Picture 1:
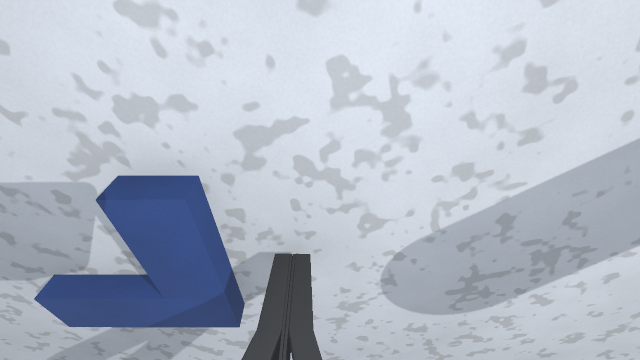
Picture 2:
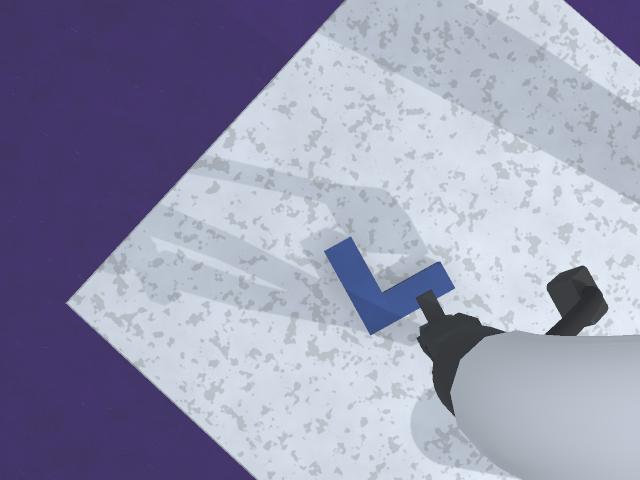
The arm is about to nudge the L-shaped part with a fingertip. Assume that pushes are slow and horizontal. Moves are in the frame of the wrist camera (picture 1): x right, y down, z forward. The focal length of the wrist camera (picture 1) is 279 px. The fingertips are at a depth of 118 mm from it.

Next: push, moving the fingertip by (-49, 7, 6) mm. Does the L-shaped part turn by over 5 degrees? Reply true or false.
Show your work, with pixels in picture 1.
The push goes from (293, 266) to (185, 278).
In picture 1, it goes mostly left.
The center of mass is at (159, 281).
The push's line passes through the center of mass.
Pushing left, through the center of mass, slides it with almost no turn.
Answer: false

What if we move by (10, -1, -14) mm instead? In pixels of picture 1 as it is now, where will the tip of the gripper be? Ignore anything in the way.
(315, 274)

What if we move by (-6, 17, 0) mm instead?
(280, 306)
